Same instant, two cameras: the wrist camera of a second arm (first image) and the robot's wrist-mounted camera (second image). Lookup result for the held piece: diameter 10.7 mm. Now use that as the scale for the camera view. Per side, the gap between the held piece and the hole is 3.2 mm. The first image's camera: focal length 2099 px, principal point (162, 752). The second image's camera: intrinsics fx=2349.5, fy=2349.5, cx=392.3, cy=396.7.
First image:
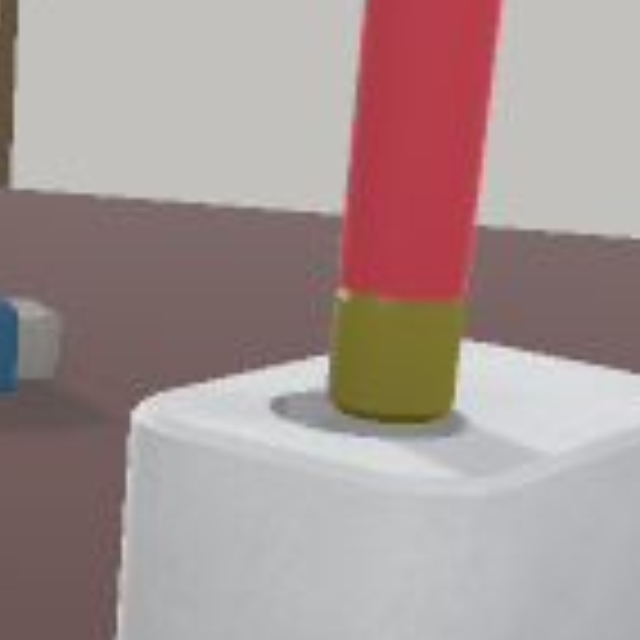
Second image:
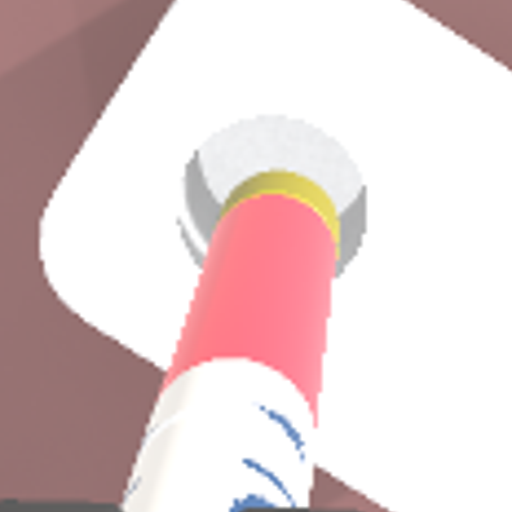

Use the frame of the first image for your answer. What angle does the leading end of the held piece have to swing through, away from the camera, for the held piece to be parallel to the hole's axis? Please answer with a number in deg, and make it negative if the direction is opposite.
0
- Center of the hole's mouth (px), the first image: (369, 413)
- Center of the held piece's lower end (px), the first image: (388, 411)
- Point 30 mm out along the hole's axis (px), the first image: (410, 38)
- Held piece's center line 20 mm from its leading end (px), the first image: (414, 167)
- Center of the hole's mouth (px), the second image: (272, 209)
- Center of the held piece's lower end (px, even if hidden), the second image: (279, 227)
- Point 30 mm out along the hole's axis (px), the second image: (252, 299)
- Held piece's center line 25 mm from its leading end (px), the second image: (262, 301)
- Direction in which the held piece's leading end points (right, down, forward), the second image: [0.01, -0.30, 0.95]
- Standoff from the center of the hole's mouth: 0 mm
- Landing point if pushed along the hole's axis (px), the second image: (279, 227)
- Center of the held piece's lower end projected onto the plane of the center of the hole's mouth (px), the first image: (388, 413)
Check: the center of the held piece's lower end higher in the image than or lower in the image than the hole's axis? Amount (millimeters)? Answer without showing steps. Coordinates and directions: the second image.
2 mm lower
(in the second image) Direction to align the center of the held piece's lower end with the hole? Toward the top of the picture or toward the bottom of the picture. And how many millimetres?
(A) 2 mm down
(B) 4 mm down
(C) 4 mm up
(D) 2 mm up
D
